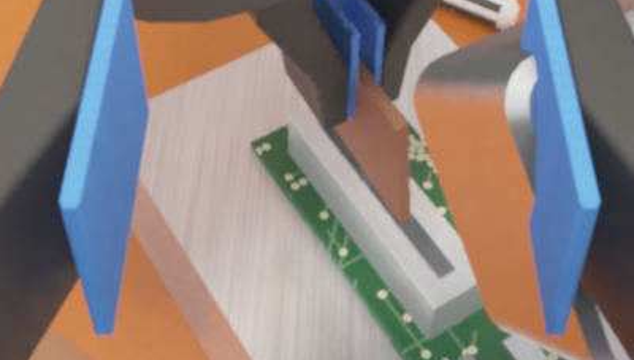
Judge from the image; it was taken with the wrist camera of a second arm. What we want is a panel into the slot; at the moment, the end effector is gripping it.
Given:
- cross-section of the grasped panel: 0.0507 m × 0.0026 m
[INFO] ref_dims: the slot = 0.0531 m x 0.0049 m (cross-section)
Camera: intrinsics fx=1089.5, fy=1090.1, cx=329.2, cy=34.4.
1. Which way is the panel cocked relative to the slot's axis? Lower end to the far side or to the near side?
Far side
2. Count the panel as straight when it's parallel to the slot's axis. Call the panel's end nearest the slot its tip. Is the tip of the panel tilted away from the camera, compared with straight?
Yes
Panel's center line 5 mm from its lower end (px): (347,127)
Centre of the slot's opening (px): (383,191)
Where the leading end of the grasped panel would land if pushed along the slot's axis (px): (346,190)
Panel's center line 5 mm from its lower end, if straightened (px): (349,126)
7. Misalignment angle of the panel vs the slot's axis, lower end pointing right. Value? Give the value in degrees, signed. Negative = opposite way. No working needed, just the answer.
5
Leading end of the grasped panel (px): (348,139)
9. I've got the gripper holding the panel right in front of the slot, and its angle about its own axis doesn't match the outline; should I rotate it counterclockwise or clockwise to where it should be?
Rotate it 4° counterclockwise.
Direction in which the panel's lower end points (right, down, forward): [0.07, 0.62, 0.78]
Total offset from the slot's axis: 9 mm
